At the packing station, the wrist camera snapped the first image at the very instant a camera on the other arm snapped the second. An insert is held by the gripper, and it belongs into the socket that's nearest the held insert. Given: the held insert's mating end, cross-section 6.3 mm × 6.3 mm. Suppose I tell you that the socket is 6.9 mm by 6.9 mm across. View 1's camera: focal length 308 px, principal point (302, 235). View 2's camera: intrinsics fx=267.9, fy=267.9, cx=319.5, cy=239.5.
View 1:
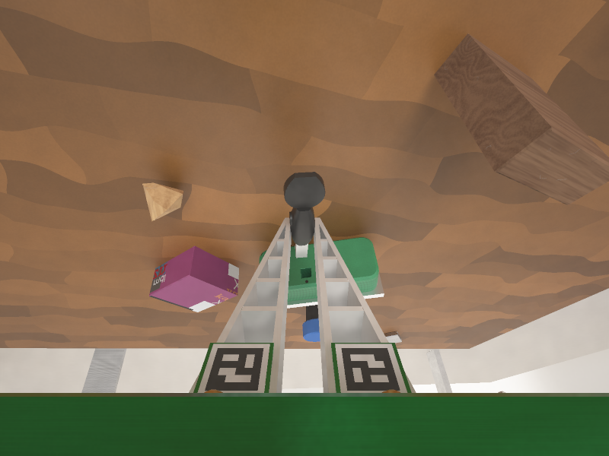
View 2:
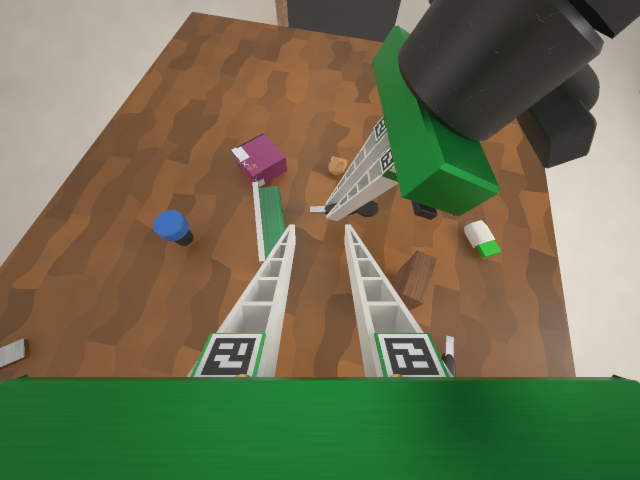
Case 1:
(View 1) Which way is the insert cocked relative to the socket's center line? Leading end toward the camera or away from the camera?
Away

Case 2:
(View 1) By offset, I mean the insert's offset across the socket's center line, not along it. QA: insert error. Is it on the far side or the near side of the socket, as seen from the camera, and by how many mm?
Near side, 1.6 mm

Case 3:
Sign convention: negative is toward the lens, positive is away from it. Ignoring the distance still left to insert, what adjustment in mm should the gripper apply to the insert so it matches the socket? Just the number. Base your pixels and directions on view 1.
1.6

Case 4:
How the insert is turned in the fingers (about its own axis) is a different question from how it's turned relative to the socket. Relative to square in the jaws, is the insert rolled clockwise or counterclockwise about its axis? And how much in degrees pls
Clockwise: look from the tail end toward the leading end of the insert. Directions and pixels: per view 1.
Unclear from this view: somewhere between 15° clockwise and 13° counterclockwise. A closer look or another angle would help.

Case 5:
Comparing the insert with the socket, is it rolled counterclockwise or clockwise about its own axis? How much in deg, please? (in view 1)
Unclear from this view: somewhere between 21° clockwise and 7° counterclockwise. I'd look again from closer, or from another side.

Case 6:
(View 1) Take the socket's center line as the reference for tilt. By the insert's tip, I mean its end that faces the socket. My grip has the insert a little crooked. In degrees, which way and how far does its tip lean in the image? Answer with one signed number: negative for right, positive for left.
8°

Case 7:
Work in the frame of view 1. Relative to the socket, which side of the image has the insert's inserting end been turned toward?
Left
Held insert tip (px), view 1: (301, 252)
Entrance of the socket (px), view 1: (306, 272)
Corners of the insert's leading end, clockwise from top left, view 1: (295, 248), (305, 247), (307, 257), (296, 258)
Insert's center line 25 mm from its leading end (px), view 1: (302, 230)
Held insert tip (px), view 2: (310, 210)
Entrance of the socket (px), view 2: (282, 215)
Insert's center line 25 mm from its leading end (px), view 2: (335, 209)
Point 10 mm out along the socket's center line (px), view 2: (292, 213)
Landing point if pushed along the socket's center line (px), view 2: (282, 214)
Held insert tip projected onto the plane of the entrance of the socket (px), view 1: (306, 274)
